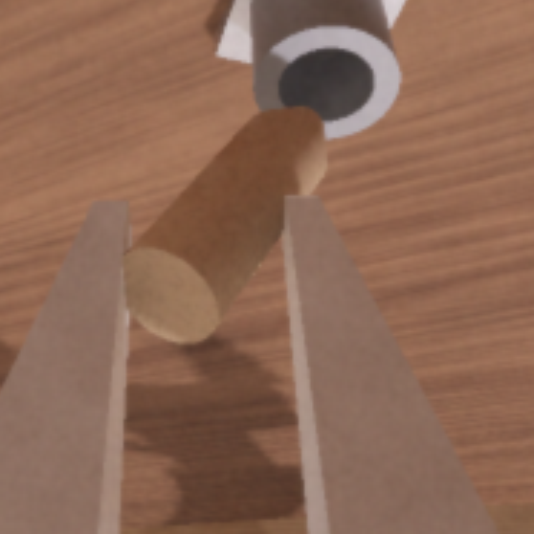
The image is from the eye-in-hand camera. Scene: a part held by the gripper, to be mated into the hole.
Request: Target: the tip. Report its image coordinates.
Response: (304, 125)

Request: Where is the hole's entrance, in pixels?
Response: (326, 86)

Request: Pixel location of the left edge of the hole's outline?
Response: (278, 92)

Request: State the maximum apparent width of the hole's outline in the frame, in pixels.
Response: 98

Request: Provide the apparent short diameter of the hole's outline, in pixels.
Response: 73

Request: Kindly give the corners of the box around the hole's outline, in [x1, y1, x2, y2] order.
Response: [278, 47, 375, 121]

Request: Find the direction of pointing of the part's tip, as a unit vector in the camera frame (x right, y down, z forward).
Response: [0.42, -0.49, 0.76]

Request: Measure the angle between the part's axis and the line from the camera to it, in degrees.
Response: 36

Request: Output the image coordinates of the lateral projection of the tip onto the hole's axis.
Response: (328, 101)

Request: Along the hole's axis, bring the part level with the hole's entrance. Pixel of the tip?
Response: (302, 110)

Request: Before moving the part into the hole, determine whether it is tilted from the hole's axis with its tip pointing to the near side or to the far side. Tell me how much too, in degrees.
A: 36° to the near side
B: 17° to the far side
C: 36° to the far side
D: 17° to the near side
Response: B

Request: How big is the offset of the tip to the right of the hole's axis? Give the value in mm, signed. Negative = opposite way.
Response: -4

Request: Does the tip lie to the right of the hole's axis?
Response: no

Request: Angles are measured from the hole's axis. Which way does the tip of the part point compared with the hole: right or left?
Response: Right

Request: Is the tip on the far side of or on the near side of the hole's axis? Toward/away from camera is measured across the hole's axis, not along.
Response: far side

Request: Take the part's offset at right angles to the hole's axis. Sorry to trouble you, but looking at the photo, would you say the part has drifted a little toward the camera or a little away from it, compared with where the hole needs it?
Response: away
